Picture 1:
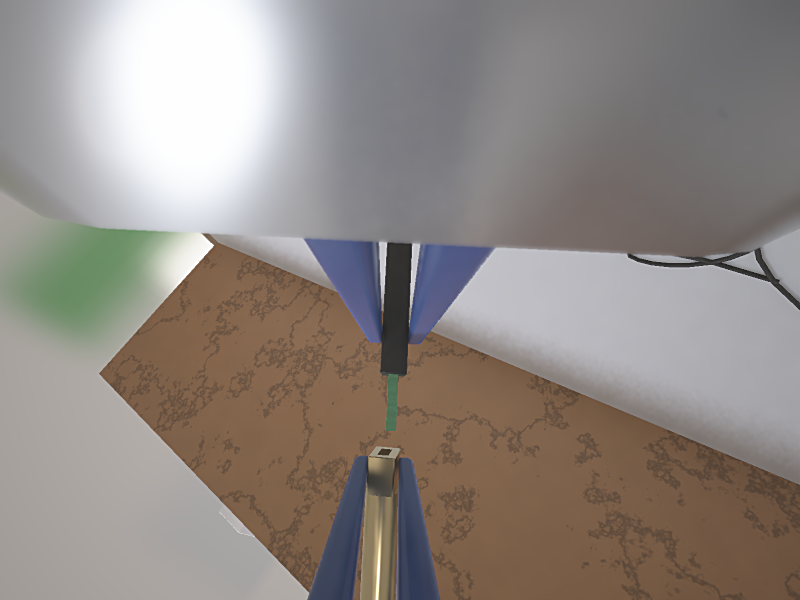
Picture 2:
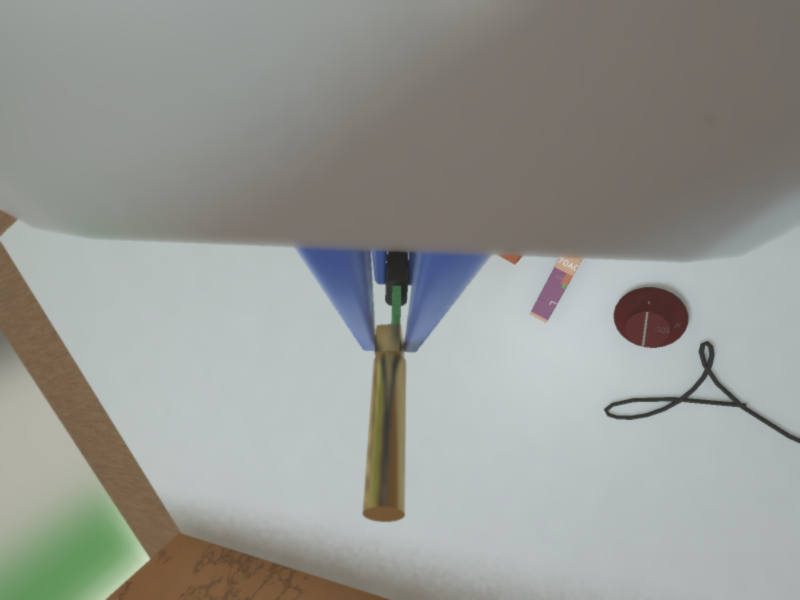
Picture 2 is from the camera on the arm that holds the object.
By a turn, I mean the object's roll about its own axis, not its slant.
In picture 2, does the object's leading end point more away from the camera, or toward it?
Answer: Away
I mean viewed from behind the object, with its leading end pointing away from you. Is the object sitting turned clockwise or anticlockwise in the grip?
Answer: Anticlockwise
